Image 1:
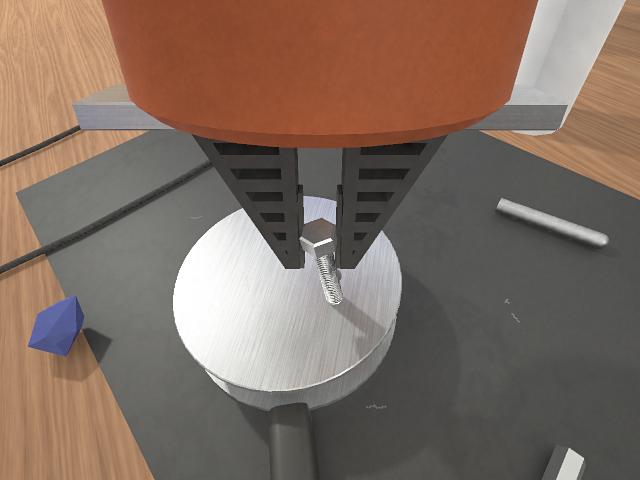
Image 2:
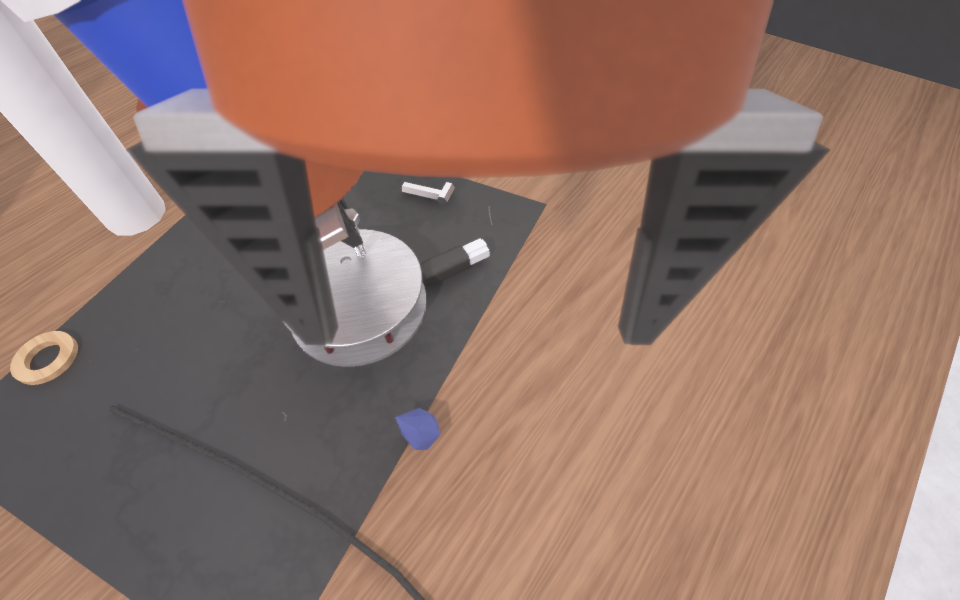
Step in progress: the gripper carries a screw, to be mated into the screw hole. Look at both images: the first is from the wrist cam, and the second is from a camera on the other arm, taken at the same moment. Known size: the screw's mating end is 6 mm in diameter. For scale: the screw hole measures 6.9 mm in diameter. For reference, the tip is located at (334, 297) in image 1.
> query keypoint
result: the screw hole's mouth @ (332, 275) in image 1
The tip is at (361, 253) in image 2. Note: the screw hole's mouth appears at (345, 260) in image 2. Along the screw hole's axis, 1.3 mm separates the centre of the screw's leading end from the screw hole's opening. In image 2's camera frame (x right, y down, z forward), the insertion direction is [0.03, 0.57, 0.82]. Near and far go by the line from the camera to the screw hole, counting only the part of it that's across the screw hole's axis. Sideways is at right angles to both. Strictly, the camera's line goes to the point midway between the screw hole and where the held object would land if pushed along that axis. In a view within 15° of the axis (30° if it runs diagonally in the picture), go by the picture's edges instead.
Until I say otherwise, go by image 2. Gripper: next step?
Tilt the screw's upper end 5° away from the viewer, pivoting on its tip. Move the screw 10.1 mm to the left. Then guide it straight in.
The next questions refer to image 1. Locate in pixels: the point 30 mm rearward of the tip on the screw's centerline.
(321, 245)
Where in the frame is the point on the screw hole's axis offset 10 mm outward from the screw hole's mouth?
(331, 259)
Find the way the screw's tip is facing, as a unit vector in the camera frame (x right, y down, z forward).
[0.16, 0.63, 0.76]
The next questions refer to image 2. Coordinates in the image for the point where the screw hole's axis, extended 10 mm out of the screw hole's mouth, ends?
(341, 249)
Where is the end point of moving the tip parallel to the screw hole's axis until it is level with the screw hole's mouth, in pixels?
(361, 255)
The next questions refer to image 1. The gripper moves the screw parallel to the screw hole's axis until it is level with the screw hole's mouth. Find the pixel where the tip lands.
(334, 299)
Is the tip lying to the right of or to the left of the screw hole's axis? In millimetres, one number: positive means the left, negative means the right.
-0.2
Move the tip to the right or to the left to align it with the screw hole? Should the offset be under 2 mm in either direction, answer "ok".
ok
